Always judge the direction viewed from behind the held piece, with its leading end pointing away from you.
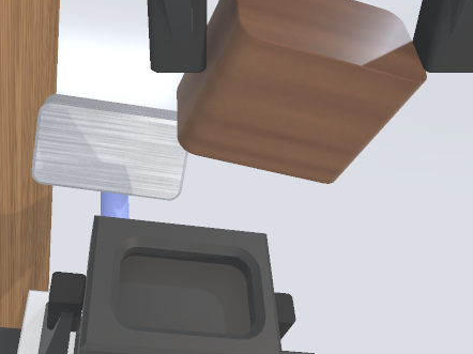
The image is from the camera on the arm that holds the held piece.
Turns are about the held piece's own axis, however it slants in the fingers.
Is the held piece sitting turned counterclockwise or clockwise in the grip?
counterclockwise
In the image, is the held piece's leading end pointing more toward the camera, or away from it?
away
